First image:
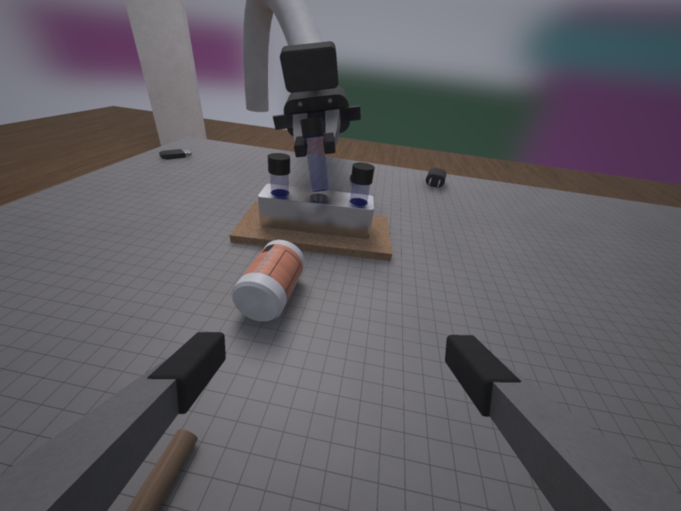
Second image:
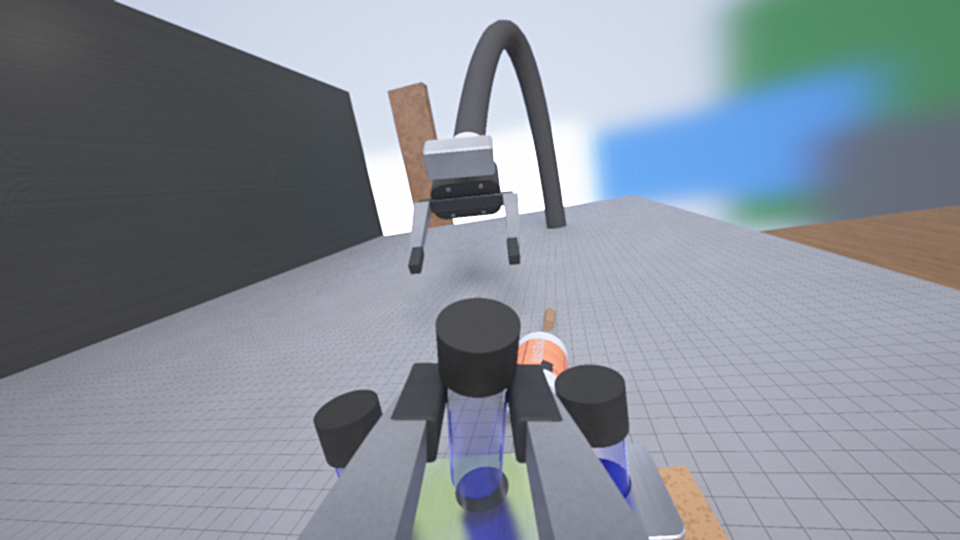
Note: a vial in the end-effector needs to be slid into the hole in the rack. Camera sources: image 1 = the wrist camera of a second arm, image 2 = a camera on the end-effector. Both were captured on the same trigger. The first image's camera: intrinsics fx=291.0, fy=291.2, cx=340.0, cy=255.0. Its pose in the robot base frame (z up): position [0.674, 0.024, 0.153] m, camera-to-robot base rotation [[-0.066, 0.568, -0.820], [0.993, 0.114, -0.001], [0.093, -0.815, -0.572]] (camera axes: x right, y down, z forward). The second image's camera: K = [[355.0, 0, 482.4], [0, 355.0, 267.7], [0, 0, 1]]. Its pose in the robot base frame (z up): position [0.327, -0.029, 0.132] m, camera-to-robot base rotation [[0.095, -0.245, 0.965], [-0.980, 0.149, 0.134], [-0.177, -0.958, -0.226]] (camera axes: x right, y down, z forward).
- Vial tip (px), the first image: (320, 190)
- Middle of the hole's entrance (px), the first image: (319, 197)
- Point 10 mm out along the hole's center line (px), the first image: (319, 187)
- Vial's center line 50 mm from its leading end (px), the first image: (313, 132)
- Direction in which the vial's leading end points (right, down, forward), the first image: [0.11, 0.95, 0.31]
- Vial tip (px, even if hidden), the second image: (476, 472)
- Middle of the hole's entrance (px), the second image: (481, 487)
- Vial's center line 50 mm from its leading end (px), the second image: (477, 356)
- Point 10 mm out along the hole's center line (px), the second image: (476, 461)
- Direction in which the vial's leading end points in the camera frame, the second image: [-0.02, 0.86, 0.51]
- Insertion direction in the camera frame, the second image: [0.18, 0.96, 0.23]
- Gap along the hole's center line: 6.4 mm
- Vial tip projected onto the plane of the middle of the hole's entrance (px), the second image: (479, 489)
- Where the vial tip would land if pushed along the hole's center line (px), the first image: (320, 197)
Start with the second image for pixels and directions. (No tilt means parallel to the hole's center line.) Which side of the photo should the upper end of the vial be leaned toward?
The left.
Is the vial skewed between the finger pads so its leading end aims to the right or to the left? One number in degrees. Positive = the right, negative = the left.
0
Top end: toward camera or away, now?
toward
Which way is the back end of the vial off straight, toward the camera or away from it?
Toward the camera, by 19°.
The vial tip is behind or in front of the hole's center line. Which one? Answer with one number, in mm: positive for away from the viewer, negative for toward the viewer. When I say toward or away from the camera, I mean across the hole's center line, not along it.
-0.3
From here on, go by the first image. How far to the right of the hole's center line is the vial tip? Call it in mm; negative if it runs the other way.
0.7
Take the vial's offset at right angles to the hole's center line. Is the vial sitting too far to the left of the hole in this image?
No
